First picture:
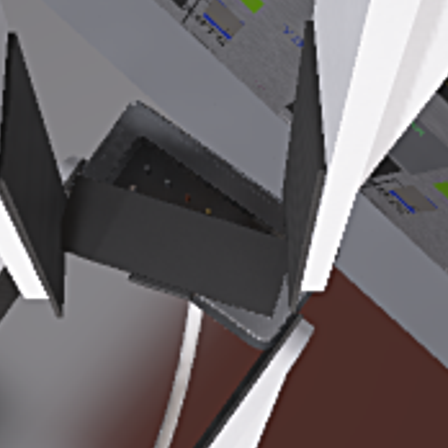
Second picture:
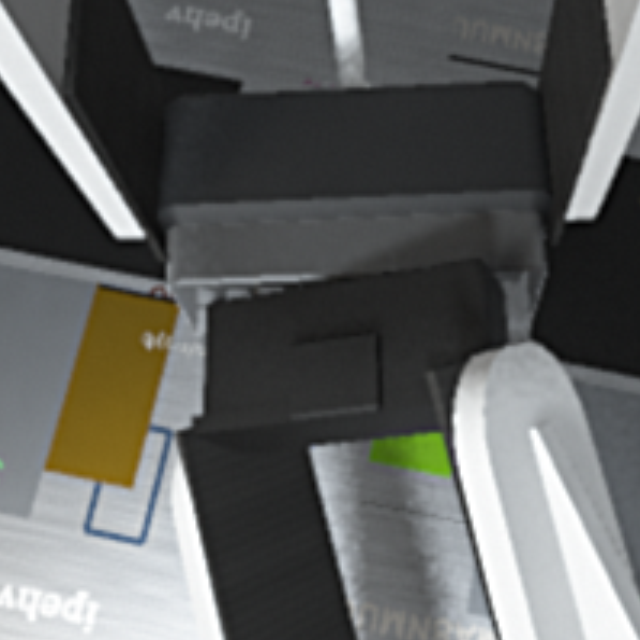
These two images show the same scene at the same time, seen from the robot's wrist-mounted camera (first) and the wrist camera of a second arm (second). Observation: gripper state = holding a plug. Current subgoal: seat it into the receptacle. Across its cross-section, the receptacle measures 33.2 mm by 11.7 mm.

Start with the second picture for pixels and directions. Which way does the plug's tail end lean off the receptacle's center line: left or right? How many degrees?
0°
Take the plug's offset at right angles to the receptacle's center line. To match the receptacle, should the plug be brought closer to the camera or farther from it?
Farther
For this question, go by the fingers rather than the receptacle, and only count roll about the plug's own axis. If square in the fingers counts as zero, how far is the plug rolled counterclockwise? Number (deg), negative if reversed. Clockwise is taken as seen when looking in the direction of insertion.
-19
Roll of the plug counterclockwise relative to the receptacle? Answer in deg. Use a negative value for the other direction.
18
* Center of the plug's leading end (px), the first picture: x=177, y=253
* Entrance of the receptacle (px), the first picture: x=200, y=220
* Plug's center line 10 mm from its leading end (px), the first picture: x=175, y=248
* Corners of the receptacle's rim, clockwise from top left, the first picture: x=139, y=133, x=303, y=249, x=261, y=307, x=98, y=190
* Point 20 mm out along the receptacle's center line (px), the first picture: x=198, y=202
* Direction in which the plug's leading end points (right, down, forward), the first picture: [0.05, 0.01, 1.00]
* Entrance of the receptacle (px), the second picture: x=359, y=309
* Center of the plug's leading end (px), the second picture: x=354, y=296
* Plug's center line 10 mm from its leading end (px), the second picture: x=356, y=383
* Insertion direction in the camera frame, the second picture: [-0.02, -0.92, 0.38]
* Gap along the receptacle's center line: 1 mm
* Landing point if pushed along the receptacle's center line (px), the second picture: x=354, y=288
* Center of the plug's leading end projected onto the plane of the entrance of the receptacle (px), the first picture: x=178, y=254
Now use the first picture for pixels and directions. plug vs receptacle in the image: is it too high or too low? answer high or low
low
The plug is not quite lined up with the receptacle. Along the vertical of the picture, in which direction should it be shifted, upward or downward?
Upward
